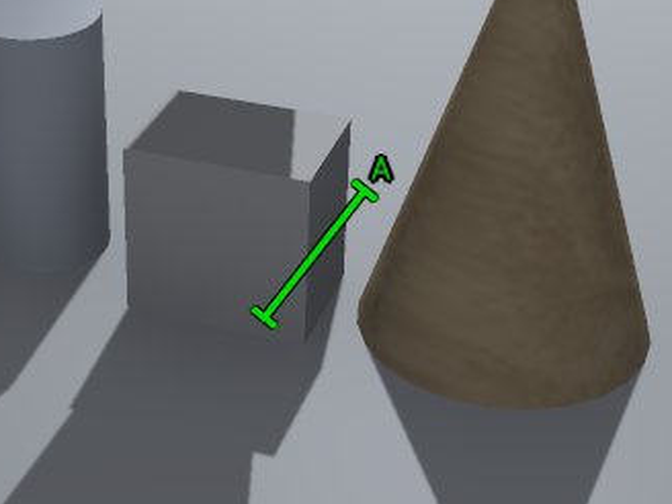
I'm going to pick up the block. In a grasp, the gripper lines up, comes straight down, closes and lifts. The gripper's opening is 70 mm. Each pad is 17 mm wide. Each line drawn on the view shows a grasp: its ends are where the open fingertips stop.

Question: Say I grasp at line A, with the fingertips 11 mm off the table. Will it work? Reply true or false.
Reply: true
